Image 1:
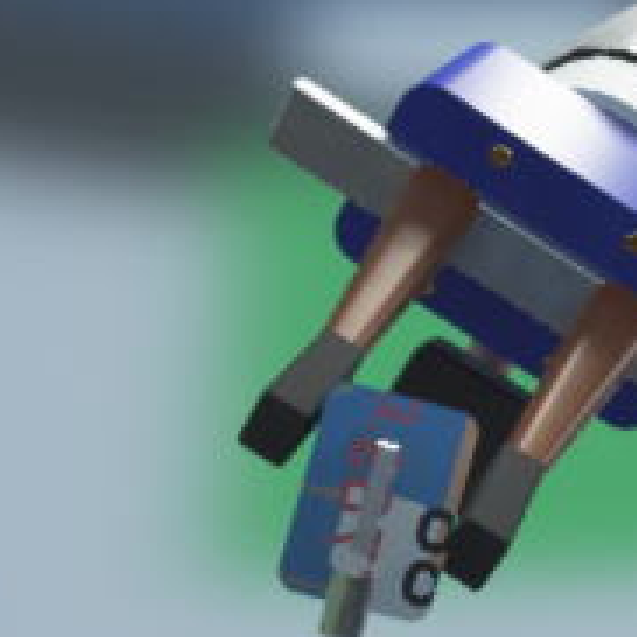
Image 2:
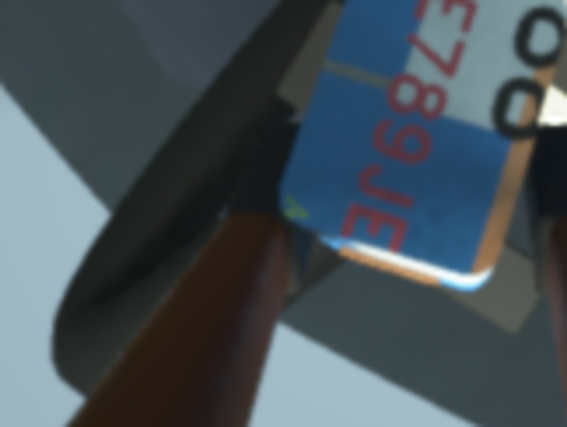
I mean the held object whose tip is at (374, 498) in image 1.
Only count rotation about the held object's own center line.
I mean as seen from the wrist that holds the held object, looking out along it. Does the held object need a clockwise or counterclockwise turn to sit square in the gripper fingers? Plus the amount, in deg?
17° counterclockwise
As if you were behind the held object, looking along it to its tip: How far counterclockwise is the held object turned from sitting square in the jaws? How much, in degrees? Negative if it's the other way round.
-17
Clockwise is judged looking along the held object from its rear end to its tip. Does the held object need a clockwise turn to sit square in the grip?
No
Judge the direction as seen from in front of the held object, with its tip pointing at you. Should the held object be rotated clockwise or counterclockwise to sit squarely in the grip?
Clockwise
